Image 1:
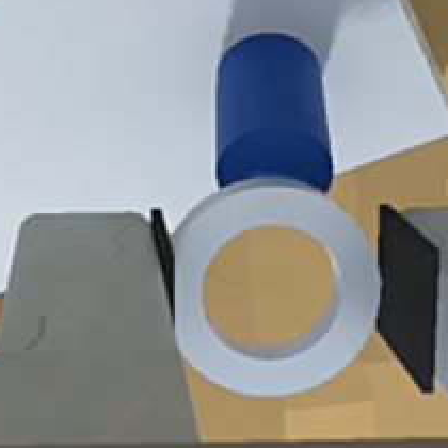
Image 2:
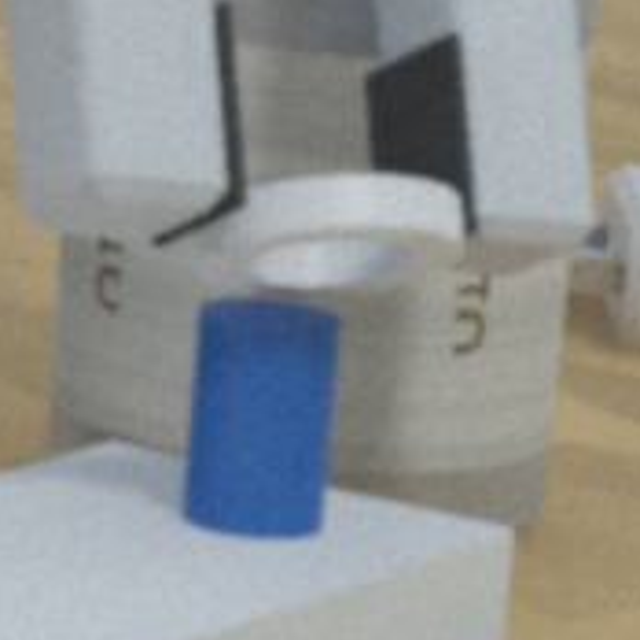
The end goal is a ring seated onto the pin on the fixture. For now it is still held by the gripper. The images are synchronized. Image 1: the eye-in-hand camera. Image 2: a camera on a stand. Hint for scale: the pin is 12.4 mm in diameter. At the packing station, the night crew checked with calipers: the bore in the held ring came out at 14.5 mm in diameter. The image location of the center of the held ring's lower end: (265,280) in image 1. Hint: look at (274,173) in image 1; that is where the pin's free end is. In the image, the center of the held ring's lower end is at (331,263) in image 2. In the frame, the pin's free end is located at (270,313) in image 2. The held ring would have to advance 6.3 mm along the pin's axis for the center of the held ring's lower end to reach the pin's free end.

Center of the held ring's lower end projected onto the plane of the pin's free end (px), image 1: (263,240)
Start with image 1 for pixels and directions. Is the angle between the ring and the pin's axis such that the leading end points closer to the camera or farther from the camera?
Farther
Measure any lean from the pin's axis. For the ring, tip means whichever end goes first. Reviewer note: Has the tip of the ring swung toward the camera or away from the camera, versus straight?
The tip has swung 26° away from the camera.
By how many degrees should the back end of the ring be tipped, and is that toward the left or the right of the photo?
8°, toward the left.
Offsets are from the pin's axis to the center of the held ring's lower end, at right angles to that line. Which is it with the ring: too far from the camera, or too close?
Too far from the camera, 9 mm.
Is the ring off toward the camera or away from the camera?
away from the camera
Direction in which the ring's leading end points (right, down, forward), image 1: [-0.02, -0.19, 0.98]
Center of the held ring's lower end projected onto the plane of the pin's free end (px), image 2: (325,337)
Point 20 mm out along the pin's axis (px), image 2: (291,80)
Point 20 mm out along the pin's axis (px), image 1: (283,308)
